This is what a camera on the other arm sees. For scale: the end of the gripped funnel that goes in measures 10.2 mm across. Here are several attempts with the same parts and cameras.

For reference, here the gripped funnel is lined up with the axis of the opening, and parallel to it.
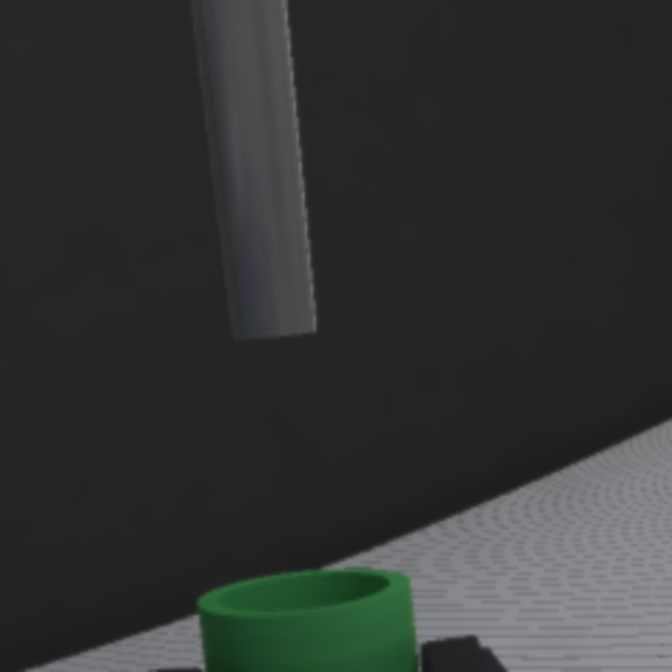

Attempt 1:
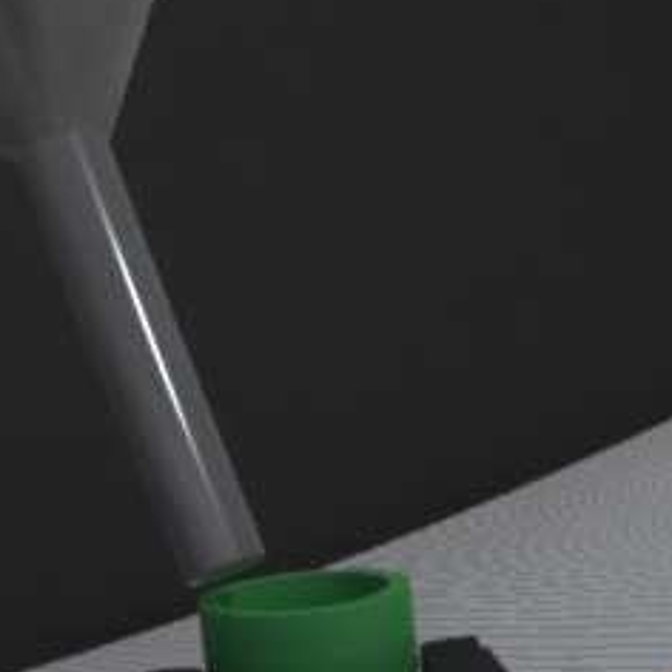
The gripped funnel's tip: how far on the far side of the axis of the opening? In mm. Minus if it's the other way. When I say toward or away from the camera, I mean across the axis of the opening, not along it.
-2
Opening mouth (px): (303, 591)
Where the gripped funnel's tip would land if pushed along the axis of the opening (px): (230, 602)
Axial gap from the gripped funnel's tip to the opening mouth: 3 mm

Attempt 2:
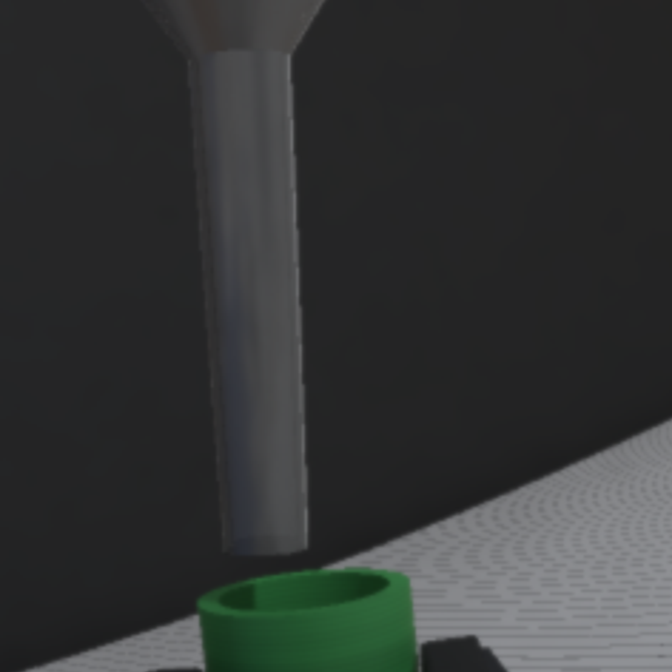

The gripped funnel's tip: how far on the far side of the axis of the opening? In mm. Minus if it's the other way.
-1
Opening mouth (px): (303, 591)
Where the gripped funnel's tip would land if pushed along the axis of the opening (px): (271, 596)
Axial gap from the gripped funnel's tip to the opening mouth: 5 mm

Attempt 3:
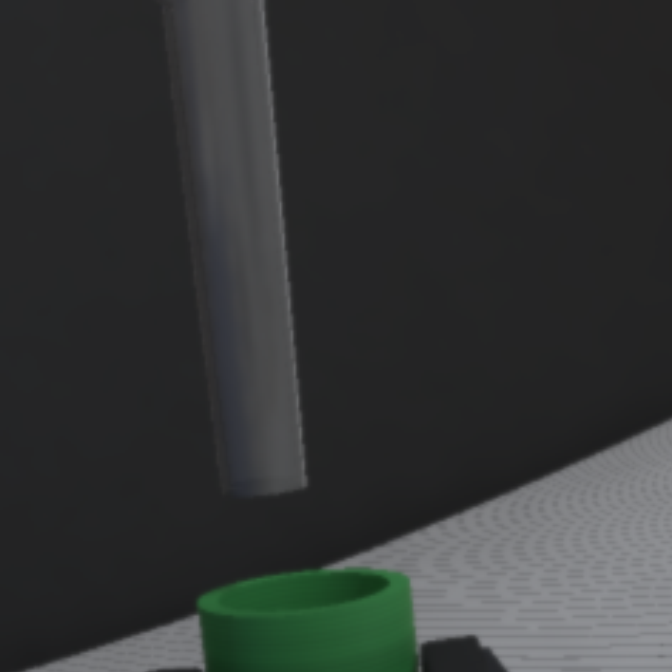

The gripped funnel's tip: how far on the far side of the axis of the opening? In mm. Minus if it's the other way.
-1
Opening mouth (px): (303, 591)
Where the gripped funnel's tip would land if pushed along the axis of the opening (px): (276, 596)
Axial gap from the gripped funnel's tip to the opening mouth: 11 mm

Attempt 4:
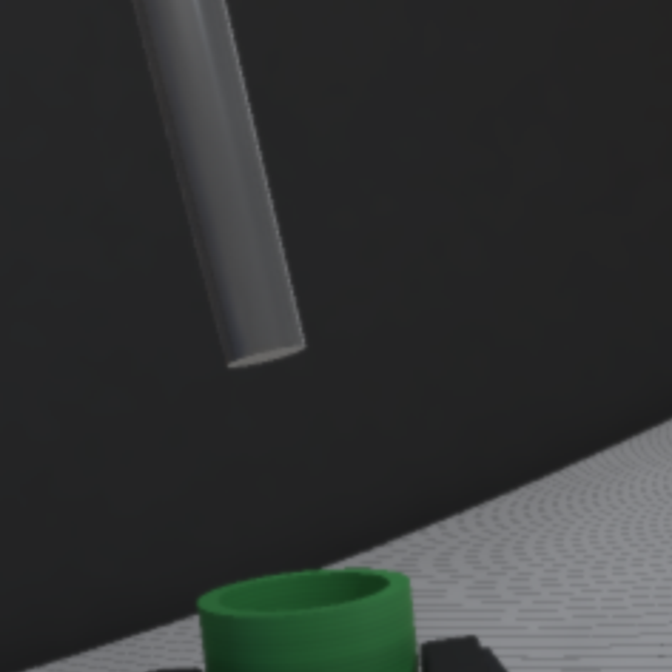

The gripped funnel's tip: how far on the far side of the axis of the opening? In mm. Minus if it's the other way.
5
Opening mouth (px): (303, 591)
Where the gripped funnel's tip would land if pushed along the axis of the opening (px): (291, 583)
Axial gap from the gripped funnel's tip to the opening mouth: 24 mm
